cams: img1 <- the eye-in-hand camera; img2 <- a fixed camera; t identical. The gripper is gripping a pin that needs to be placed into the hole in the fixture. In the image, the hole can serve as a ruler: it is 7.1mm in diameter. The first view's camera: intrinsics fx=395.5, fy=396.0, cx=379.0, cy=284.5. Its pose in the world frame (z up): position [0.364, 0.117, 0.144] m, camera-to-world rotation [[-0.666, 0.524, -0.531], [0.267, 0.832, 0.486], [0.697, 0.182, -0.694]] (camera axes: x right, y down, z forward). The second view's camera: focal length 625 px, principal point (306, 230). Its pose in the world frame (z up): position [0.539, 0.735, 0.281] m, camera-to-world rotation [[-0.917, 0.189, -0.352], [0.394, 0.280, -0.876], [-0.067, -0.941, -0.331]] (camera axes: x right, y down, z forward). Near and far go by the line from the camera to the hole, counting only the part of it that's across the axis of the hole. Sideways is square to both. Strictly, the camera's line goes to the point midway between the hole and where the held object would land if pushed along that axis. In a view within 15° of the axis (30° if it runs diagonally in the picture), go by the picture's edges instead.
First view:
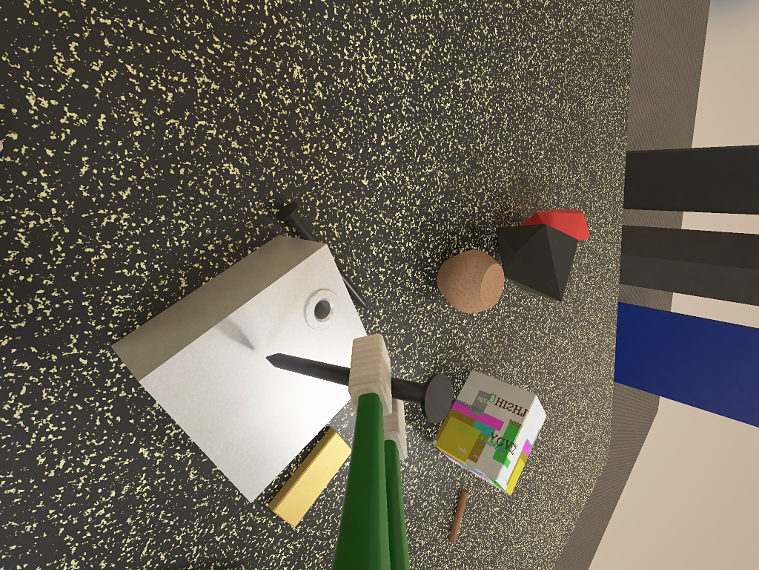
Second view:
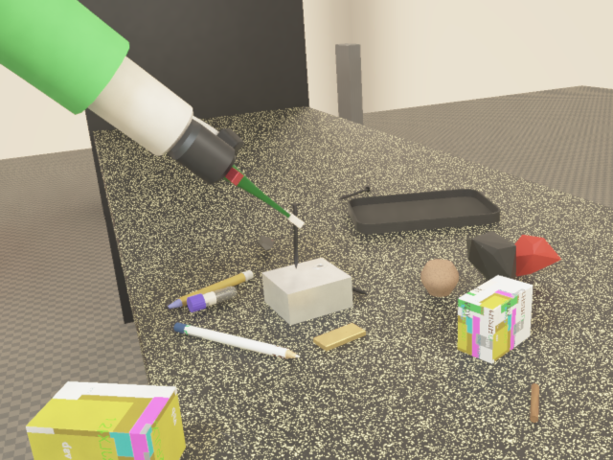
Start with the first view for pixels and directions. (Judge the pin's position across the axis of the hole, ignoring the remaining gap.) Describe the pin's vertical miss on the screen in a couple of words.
Too far down
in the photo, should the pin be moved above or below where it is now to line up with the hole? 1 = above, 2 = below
1
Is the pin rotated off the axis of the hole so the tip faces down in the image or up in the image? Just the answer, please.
down
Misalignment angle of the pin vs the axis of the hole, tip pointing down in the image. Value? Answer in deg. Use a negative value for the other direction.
10
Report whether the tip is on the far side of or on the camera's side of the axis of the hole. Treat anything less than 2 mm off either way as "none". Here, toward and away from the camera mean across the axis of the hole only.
camera's side
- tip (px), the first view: (266, 357)
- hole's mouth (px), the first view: (324, 310)
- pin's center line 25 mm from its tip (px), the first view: (314, 368)
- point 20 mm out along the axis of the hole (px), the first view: (361, 324)
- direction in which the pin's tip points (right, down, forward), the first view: [-0.73, 0.00, 0.69]
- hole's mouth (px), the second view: (319, 265)
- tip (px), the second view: (296, 269)
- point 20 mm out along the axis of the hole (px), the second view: (318, 247)
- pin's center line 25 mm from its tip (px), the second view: (295, 244)
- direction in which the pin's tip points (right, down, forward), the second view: [0.01, 0.99, 0.16]
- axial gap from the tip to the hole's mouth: 1.8 mm
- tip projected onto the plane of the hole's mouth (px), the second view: (296, 270)
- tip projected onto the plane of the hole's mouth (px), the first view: (263, 355)
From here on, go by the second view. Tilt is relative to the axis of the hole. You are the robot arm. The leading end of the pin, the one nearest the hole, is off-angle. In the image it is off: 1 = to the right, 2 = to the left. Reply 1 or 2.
2
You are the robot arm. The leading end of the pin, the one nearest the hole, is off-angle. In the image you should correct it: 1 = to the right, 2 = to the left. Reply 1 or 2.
1
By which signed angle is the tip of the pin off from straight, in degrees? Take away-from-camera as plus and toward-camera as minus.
-10°
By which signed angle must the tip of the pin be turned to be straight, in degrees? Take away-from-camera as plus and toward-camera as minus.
+10°
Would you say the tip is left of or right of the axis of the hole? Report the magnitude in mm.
24.4 mm left
